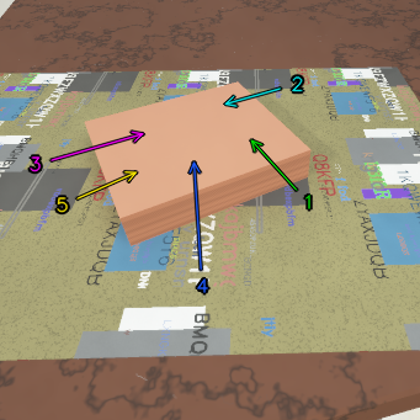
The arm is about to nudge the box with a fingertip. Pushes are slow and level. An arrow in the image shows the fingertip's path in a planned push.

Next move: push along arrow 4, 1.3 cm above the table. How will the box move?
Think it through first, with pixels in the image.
The push goes from (200, 269) to (194, 162).
In the image, it goes mostly up.
The center of mass is at (194, 148).
The push's line passes through the center of mass.
Pushing up, through the center of mass, slides it with almost no turn.
Answer: It slides along with almost no turn.
